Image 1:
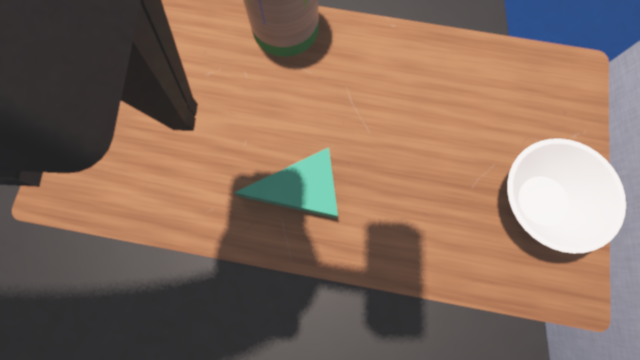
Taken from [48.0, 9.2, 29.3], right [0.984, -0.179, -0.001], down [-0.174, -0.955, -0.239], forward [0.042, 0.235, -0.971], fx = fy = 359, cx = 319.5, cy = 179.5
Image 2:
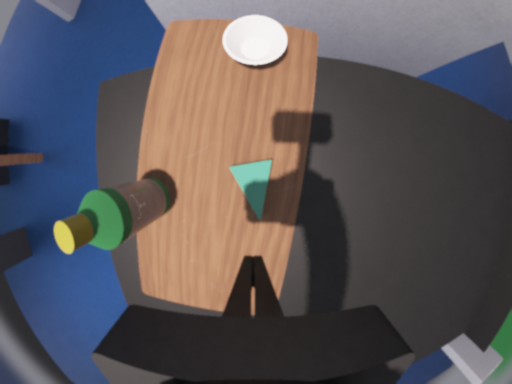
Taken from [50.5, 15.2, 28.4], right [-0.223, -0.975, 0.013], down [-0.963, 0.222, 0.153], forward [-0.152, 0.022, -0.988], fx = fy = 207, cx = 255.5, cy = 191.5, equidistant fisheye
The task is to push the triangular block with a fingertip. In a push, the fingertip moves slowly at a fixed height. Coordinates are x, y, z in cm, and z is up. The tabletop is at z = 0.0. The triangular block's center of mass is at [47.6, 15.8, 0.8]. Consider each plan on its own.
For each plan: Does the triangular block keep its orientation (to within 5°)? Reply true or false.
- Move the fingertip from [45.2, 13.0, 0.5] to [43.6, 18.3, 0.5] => false
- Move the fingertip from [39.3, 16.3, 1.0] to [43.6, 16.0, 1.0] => true
